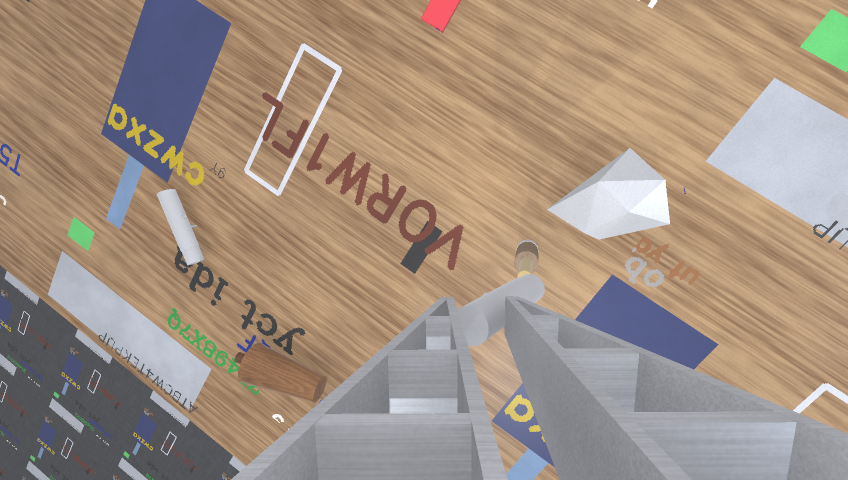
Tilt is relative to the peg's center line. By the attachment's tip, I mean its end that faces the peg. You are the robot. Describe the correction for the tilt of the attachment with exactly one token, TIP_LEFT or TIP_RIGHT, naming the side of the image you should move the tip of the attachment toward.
TIP_LEFT
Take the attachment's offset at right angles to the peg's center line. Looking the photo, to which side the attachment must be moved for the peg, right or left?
Left
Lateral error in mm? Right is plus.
3 mm
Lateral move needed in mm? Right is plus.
-3 mm
